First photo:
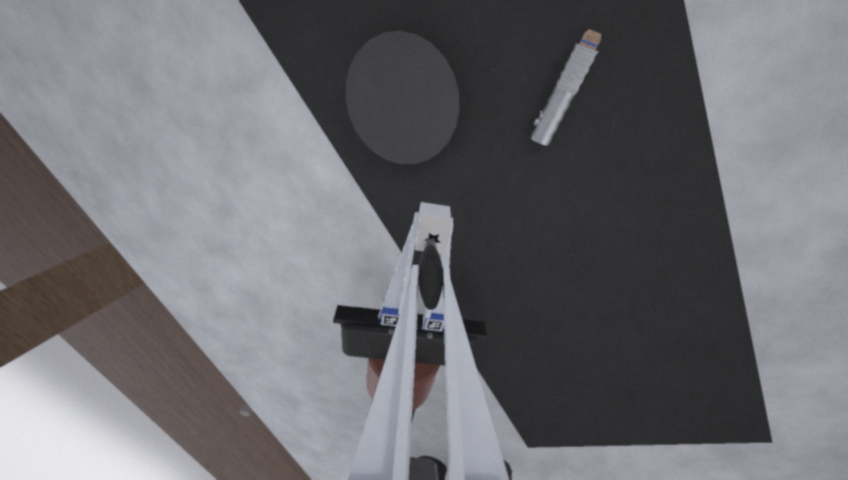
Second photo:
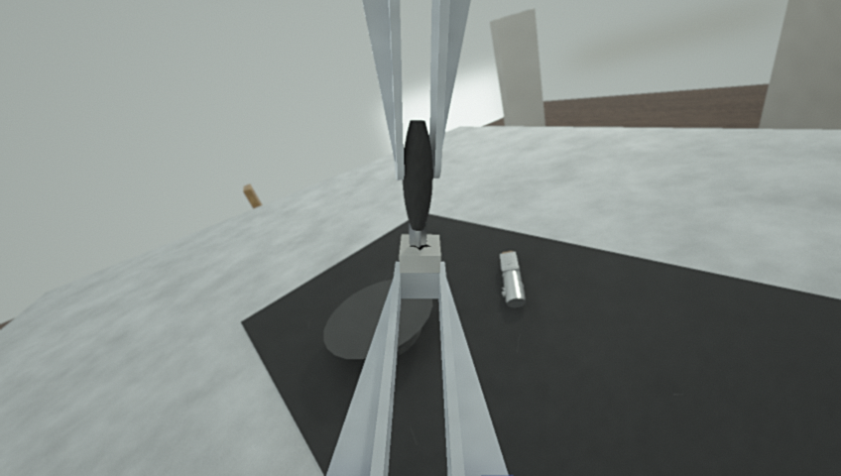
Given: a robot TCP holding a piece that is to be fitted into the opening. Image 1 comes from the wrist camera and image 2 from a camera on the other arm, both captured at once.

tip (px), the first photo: (430, 242)
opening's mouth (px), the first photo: (432, 239)
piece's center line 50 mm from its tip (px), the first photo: (430, 296)
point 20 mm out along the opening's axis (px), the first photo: (432, 260)
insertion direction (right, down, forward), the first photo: [0.00, -0.63, 0.78]
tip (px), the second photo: (417, 243)
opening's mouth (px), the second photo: (420, 244)
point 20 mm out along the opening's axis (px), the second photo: (420, 207)
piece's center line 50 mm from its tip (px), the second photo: (417, 133)
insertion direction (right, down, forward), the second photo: [-0.02, 0.83, 0.55]
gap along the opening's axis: 1.5 mm
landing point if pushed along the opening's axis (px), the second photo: (417, 246)
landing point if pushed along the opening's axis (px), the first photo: (430, 241)

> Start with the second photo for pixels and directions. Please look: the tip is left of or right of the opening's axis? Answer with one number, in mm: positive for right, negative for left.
-1.3

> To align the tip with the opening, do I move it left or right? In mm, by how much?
right, 1.3 mm

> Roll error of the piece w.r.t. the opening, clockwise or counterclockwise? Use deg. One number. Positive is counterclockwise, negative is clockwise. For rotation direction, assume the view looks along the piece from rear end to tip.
9

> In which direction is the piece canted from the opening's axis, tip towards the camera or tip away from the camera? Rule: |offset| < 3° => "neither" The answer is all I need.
towards

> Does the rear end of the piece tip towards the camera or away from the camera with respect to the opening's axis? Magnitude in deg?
away, 5°
